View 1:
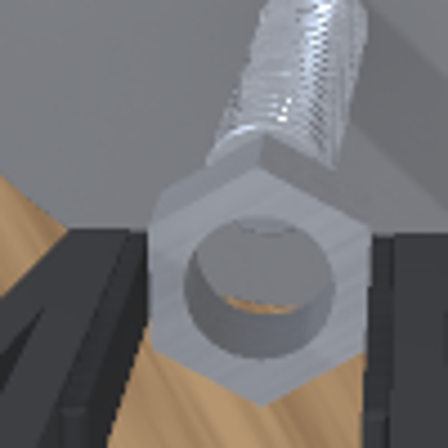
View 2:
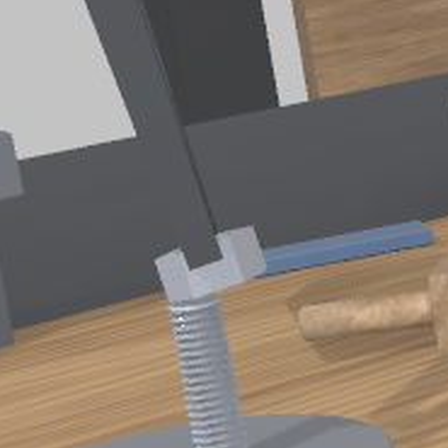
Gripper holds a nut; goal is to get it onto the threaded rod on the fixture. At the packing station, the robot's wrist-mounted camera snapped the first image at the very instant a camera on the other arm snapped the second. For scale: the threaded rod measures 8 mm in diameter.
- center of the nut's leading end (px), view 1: x=267, y=246
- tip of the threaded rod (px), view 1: x=266, y=181
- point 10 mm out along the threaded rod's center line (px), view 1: x=240, y=264
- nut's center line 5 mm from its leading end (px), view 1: x=261, y=277
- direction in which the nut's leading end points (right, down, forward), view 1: [0.00, -0.19, 0.98]
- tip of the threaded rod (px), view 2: x=194, y=301
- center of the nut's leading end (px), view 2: x=219, y=287
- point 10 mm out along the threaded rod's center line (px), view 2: x=181, y=232
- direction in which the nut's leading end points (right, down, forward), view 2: [0.33, 0.94, 0.10]
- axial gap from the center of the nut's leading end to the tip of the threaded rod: 1.3 mm
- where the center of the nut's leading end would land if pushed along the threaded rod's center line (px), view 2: x=220, y=296
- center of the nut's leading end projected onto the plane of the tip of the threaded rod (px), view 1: x=270, y=236
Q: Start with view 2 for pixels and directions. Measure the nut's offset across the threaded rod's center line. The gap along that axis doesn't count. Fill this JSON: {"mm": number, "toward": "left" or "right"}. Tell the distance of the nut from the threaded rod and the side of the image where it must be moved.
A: {"mm": 3.8, "toward": "left"}
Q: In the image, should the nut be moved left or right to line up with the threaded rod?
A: Left
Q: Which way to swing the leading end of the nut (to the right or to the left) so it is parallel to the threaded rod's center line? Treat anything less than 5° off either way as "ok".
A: left
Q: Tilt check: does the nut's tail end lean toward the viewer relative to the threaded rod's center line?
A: no
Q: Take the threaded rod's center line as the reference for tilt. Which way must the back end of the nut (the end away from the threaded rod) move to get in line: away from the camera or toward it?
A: Toward it
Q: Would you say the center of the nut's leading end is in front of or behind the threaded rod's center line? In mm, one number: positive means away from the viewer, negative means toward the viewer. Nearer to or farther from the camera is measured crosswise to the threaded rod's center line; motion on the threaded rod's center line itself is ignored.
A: 0.1
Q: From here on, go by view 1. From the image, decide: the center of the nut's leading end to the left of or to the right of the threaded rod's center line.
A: right
